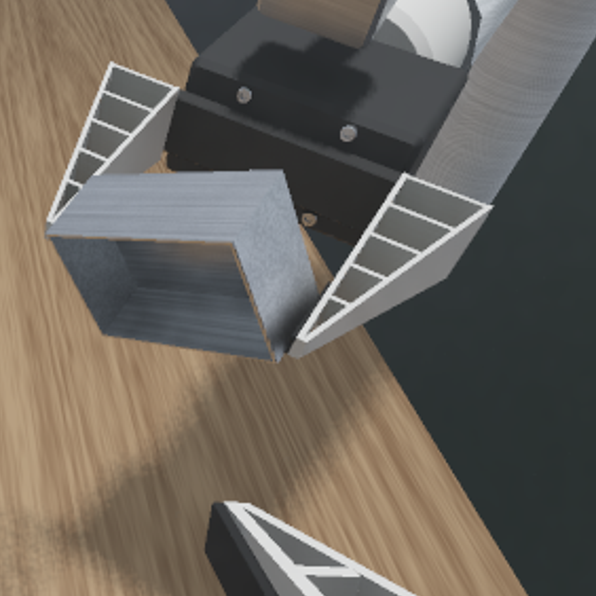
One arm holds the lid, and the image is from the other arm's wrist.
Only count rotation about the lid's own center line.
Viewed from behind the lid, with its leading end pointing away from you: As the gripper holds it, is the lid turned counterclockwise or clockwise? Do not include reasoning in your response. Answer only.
Clockwise
